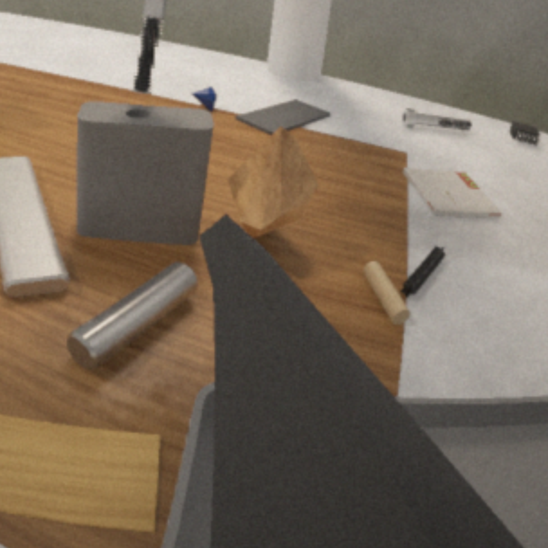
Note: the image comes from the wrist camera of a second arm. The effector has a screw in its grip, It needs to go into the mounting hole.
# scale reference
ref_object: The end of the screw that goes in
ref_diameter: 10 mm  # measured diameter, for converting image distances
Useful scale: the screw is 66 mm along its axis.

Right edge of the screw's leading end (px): (151, 94)
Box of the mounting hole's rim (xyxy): [125, 109, 150, 118]

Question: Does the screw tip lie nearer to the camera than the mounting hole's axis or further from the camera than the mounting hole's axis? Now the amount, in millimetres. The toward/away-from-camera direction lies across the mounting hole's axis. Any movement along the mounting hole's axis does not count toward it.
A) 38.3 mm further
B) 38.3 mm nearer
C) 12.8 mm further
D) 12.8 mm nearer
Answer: C

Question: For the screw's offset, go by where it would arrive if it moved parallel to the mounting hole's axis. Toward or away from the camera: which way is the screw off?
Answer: Away from the camera
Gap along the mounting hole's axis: 5.4 mm
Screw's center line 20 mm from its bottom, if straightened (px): (143, 50)

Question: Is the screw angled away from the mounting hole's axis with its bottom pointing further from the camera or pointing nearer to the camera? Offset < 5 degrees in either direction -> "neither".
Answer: Nearer

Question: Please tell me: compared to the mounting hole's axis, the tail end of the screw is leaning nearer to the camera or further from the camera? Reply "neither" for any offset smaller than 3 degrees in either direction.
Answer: Further
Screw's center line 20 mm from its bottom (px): (148, 49)
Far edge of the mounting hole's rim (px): (138, 109)
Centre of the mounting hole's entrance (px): (138, 113)
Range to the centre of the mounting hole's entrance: 22.5 cm

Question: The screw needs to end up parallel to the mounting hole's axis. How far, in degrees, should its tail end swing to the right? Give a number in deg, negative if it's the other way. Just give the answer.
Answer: -6
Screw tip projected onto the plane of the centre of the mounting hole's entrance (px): (140, 103)

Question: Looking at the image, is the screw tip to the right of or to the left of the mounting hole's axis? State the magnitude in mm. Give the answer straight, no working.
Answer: 0.7 mm right

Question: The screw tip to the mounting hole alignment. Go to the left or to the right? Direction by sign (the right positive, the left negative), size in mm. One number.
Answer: -0.7
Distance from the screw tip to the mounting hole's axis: 12.9 mm
